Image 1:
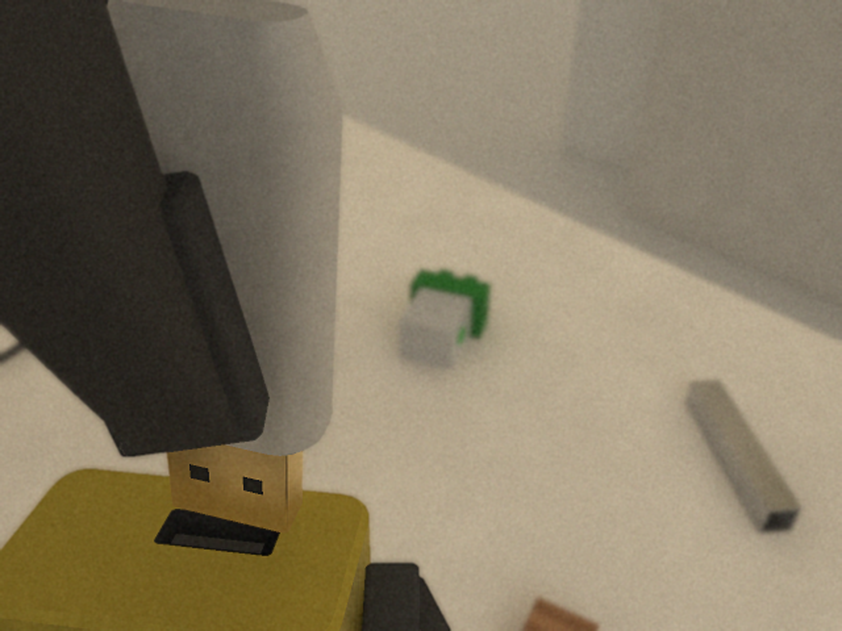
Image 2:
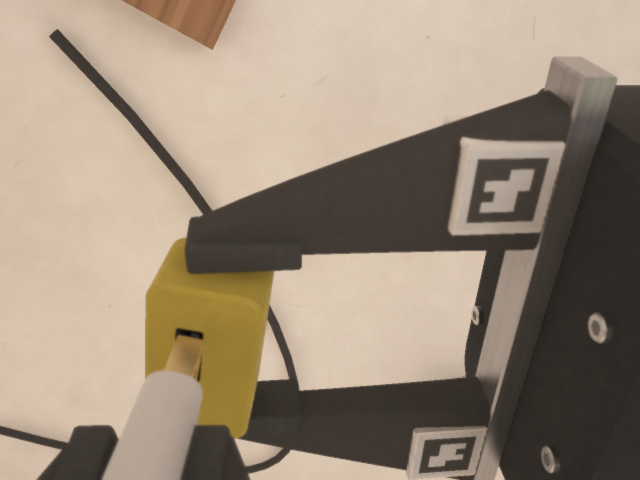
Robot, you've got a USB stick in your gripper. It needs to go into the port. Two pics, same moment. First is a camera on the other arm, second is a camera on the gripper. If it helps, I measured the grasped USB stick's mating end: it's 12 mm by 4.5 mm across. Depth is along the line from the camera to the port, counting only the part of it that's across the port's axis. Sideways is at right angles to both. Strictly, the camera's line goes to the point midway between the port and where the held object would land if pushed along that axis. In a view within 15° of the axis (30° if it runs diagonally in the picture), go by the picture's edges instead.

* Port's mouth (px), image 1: (219, 531)
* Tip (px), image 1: (238, 505)
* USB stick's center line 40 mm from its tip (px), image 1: (216, 110)
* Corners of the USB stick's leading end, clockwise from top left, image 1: (192, 476), (303, 502), (287, 535), (171, 507)
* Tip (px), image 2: (186, 364)
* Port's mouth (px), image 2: (188, 355)
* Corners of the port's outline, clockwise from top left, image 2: (175, 327), (203, 332), (199, 382), (173, 378)
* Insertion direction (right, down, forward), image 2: [0.06, -0.52, 0.85]
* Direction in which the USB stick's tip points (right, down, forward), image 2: [0.01, -0.45, 0.89]
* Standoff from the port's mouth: 5.0 mm
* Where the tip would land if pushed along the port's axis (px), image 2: (193, 344)
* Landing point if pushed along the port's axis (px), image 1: (243, 540)
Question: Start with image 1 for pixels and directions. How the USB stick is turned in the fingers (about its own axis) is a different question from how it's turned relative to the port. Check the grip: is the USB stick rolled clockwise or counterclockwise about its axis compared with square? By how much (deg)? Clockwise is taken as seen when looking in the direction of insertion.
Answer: Clockwise, 15°
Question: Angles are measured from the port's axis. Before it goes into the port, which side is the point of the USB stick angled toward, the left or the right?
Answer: It's angled toward the left.
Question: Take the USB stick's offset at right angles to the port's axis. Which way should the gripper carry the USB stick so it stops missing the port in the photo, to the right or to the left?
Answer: It should carry it to the left.
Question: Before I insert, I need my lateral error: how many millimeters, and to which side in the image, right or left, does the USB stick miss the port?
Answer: 2.2 mm, right
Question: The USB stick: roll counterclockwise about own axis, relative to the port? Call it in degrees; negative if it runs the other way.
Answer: -4
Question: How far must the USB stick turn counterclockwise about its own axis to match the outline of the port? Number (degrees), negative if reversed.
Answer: 4
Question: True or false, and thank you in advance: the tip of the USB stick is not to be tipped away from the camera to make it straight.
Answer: True
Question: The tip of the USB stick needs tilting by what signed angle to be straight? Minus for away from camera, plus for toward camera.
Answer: +4°
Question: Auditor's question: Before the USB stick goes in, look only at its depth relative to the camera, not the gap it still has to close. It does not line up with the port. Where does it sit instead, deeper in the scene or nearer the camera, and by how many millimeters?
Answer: Nearer the camera, 2.1 mm
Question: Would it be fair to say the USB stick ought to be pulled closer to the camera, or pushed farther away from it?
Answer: pushed
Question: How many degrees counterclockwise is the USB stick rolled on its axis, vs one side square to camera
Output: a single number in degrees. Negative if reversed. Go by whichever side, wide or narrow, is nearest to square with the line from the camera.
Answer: -26
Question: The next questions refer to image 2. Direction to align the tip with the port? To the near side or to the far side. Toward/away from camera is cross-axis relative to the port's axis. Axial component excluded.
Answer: Far side
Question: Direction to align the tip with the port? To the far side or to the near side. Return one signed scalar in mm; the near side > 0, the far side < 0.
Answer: -3.0
